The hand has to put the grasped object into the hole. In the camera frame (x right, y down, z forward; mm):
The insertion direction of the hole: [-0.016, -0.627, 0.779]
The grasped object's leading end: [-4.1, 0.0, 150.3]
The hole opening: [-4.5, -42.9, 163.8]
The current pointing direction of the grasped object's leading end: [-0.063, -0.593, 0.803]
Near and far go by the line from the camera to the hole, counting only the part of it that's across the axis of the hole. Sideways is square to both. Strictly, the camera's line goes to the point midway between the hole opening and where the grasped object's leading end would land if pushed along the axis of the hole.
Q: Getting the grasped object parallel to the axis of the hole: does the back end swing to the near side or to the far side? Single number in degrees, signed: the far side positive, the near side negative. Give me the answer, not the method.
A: 2
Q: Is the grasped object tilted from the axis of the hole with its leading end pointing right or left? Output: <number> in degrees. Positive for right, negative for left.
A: -3
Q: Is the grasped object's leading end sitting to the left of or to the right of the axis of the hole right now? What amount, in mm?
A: 1 mm right
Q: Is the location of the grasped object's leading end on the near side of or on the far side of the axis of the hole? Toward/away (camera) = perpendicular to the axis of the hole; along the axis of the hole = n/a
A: far side
